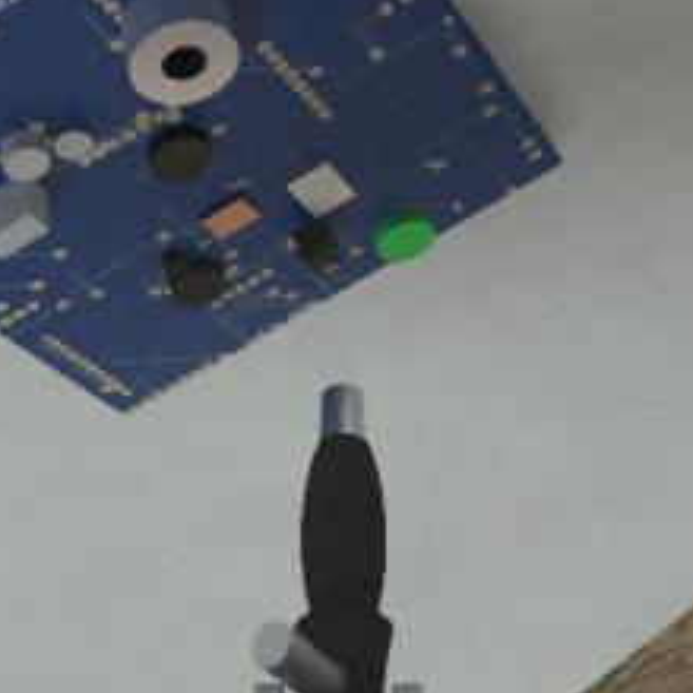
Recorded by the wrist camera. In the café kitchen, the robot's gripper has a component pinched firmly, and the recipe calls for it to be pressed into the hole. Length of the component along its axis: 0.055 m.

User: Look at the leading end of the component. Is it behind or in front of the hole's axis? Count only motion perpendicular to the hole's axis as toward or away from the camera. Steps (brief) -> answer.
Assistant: Tip at (343, 396), hole at (184, 63)
Gap along the axis ≈ 27.8 mm
Pushed straight in, it lands at (278, 190)
Its miss has a component of 148.6 px away from the viewer
Scale that way ≈ 6.32 px/mm
Offset = 148.6 / 6.32 = 23.5 mm
Answer: behind
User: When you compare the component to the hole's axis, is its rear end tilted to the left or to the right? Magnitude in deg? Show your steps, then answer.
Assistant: Tip at (343, 396)
20 mm back along its center line: (343, 597)
If it were straight, that would be at (403, 588)
The difference has a component of 59.9 px to the left
At about 11.41 px/mm, that's 59.9 / 11.41 = 5.2 mm
Its rear end leans asin(5.2 / 20) = 15° that way, so its tip points to the right
Answer: left, 15 deg
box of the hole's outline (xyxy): [161, 46, 207, 80]
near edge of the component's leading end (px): (339, 383)
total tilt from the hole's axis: 15 deg
